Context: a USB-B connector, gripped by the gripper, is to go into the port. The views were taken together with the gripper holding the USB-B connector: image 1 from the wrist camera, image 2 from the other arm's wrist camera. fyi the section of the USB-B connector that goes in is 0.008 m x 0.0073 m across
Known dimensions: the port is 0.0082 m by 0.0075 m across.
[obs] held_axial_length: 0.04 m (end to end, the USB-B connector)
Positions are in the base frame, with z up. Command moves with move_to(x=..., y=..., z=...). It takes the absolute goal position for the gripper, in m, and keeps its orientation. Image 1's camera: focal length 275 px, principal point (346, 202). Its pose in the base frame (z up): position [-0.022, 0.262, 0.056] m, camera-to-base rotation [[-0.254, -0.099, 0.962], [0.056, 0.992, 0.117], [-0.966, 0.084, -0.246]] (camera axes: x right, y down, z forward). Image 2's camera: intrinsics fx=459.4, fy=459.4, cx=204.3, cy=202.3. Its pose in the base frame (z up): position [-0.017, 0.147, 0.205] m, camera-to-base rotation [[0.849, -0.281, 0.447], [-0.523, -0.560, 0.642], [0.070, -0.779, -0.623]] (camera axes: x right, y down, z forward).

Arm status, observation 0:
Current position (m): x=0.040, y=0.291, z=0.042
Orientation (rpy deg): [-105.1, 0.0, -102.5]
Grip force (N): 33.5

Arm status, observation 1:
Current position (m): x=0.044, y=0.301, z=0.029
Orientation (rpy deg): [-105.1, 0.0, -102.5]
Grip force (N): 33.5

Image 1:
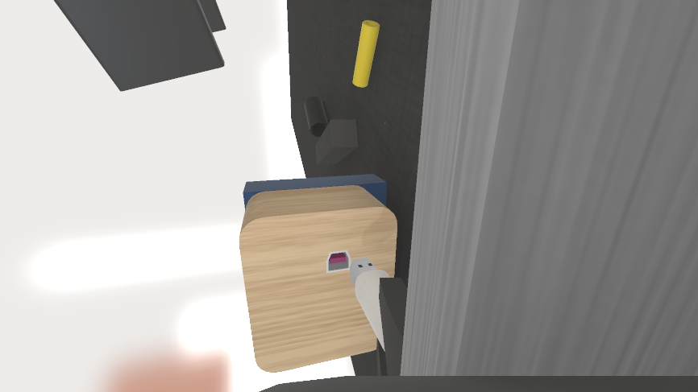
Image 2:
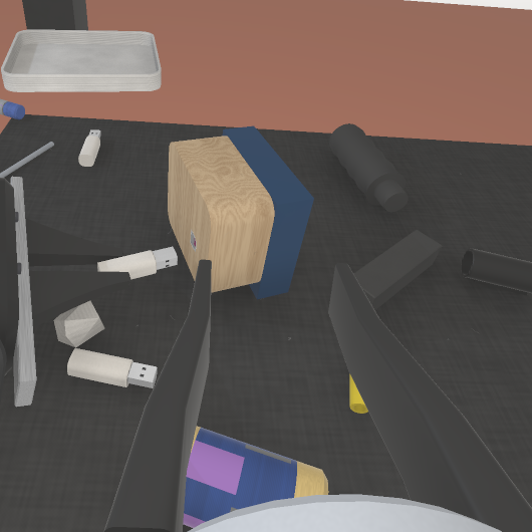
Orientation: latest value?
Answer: [-105.1, 0.0, -102.5]
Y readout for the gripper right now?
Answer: 0.301 m
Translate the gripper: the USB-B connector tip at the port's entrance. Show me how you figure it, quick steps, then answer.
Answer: Now at x=0.044, y=0.301, z=0.029
Move by x=0.011, y=0.001, z=0.006
x: 0.044 + 0.011 = 0.055
y: 0.301 + 0.001 = 0.302
z: 0.029 + 0.006 = 0.035
Answer: move_to(x=0.055, y=0.302, z=0.035)
